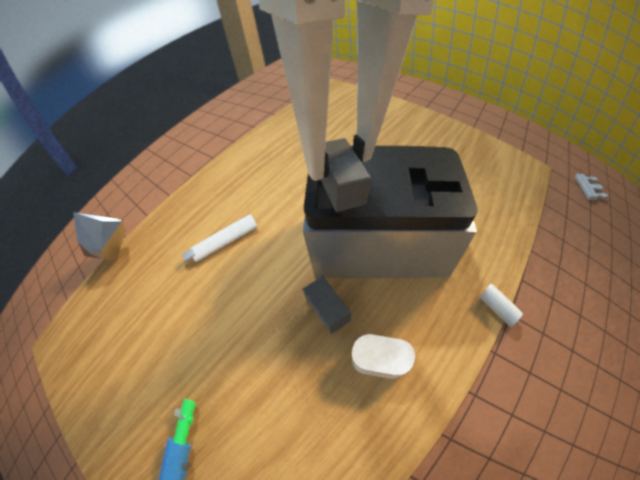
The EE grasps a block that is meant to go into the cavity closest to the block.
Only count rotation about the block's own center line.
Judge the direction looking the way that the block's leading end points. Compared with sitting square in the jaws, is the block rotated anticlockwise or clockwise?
Clockwise
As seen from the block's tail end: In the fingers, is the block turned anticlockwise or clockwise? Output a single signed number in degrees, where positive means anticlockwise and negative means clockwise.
-11
